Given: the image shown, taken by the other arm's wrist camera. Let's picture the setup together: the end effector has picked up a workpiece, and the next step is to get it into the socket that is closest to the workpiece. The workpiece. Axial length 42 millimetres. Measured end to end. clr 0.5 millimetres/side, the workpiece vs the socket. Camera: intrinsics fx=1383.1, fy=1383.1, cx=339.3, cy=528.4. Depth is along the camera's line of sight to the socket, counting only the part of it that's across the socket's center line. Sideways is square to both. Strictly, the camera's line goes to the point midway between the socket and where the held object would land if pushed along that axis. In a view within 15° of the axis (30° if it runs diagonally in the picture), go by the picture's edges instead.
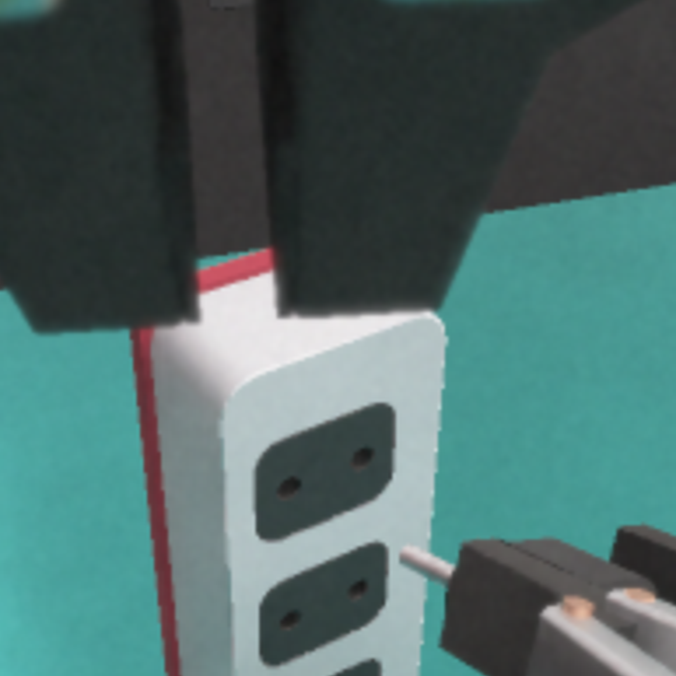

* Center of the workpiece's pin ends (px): x=439, y=550
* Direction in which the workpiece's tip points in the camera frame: [-0.65, -0.33, 0.68]
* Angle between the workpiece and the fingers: 0 degrees
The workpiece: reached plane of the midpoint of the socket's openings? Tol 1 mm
No
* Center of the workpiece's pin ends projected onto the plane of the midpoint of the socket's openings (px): x=326, y=437
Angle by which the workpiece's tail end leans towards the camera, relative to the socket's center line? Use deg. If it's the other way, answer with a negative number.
+6
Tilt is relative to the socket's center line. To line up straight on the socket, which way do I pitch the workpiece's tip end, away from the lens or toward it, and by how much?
Toward the lens, 6°
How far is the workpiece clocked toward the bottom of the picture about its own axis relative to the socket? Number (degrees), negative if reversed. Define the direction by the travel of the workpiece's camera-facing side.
-24
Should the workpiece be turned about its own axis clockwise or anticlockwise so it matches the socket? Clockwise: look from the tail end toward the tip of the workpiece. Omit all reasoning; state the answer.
Anticlockwise
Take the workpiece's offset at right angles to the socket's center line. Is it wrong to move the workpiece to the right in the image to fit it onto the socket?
Yes
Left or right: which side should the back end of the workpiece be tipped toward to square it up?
Left
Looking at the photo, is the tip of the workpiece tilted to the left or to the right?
To the left.
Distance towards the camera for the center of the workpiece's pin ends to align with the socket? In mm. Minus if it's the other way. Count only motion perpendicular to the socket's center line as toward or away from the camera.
-8.6
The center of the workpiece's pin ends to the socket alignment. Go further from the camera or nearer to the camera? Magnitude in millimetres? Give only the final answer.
Further, 8.6 mm
